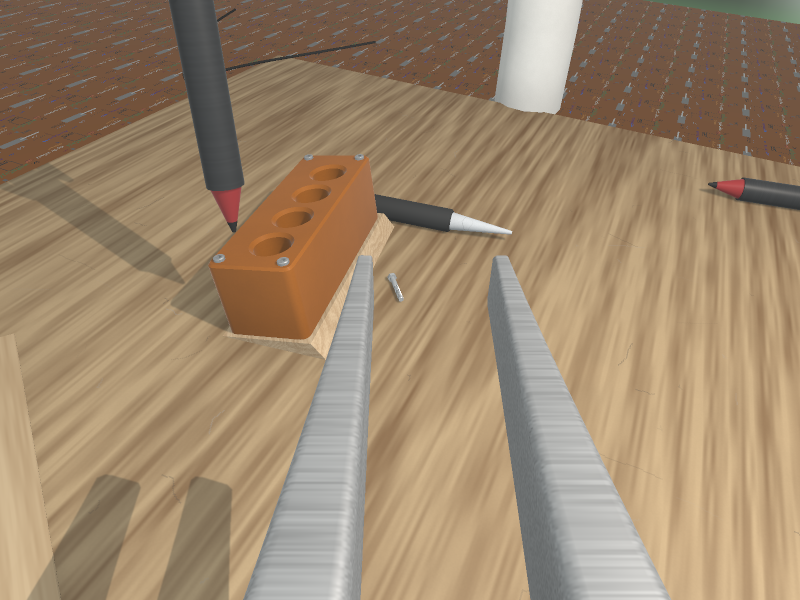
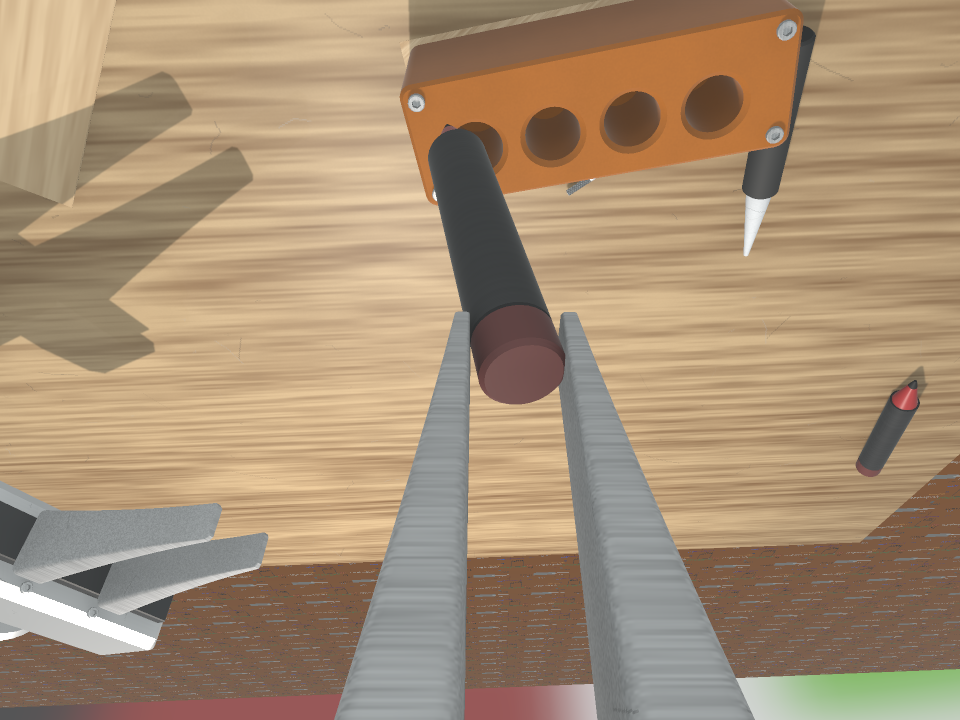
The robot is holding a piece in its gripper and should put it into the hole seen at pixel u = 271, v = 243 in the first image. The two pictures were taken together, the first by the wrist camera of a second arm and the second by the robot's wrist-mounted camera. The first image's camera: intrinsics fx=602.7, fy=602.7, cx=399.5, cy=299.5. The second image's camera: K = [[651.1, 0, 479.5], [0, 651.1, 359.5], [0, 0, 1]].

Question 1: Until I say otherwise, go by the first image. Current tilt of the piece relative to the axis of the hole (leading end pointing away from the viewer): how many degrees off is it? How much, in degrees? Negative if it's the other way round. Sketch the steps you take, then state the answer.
If it were straight, the piece would be seen about 63° from end-on
It's seen about 70° from end-on
Its back end leans 70 - 63 = 7° away from the viewer, so its leading end points toward the viewer
Answer: -7

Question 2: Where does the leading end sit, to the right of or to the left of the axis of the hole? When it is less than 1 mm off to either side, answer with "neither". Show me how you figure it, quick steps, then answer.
Leading end at [234, 232], hole at [271, 243]
Gap along the axis ≈ 10.0 mm
Pushed straight in, it lands at [239, 249]
Its miss has a component of 32.1 px to the left
Scale that way ≈ 2.08 px/mm
Offset = 32.1 / 2.08 = 15.4 mm
Answer: left
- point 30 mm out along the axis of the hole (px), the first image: [256, 188]
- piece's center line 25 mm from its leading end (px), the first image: [224, 181]
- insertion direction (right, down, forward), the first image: [0.11, 0.80, 0.59]
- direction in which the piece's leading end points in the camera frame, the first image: [0.05, 0.88, 0.47]
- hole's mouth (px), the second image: [475, 150]
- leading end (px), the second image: [447, 126]
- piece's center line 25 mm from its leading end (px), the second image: [457, 160]
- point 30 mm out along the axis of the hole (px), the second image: [475, 192]
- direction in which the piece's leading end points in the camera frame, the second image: [-0.16, -0.66, 0.73]
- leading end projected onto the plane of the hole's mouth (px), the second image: [448, 114]

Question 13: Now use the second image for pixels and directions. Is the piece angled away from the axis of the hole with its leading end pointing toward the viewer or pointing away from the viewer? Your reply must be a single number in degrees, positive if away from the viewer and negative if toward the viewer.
1

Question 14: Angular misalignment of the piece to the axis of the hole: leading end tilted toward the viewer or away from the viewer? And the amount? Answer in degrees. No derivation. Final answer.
1° away

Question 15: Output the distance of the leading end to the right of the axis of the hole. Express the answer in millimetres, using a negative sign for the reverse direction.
-9.9

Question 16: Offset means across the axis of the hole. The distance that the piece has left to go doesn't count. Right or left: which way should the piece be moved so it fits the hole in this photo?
right
